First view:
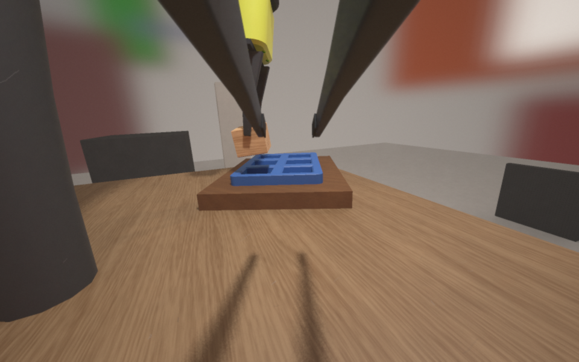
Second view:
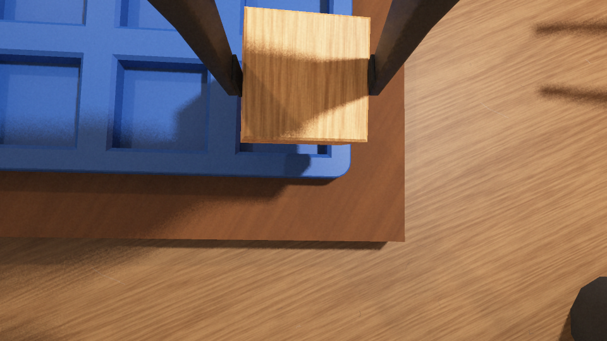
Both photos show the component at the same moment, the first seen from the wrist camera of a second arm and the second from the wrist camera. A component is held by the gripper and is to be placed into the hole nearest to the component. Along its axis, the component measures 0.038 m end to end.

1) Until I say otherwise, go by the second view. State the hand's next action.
Swing the component's upper end 5 degrees left and 7 degrees up in the image, pivoting on its bottom. Move the component 2.0 mm left. Then guide it straight in.
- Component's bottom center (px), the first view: (255, 151)
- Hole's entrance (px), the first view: (257, 170)
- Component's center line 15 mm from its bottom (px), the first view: (253, 141)
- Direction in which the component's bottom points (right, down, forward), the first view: [0.16, 0.92, 0.35]
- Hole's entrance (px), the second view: (284, 109)
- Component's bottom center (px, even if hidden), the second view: (292, 93)
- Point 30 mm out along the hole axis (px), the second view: (287, 92)
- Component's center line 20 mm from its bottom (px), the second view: (299, 85)
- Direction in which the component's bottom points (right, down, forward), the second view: [-0.18, -0.03, 0.98]
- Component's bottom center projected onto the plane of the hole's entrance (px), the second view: (288, 109)
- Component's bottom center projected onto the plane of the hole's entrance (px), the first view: (256, 170)
